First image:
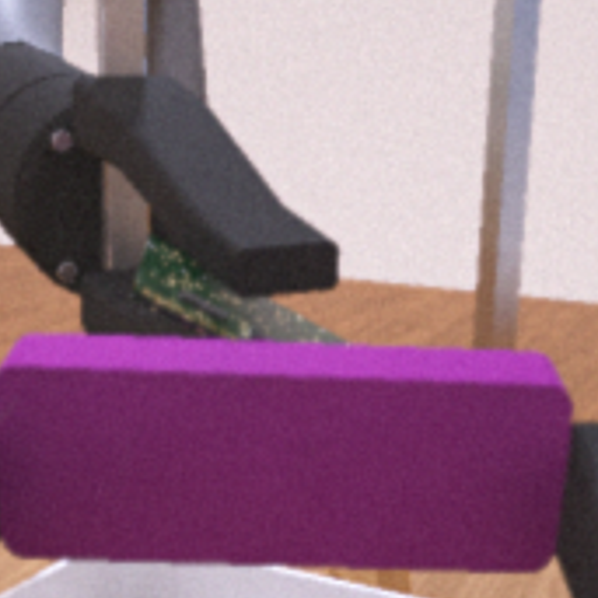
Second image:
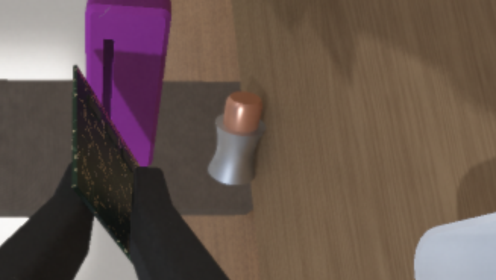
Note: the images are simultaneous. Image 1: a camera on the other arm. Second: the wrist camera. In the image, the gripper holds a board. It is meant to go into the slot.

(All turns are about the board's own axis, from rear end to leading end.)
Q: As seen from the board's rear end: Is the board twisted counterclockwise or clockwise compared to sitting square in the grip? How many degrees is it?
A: counterclockwise, 28 deg
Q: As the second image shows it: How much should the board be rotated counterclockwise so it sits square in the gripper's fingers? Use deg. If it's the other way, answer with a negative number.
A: -28
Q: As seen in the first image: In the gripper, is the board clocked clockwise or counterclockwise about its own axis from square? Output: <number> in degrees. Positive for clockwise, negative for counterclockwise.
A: 28
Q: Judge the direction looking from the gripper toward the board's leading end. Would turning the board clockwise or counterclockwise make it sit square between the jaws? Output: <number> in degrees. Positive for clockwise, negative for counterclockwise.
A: 28
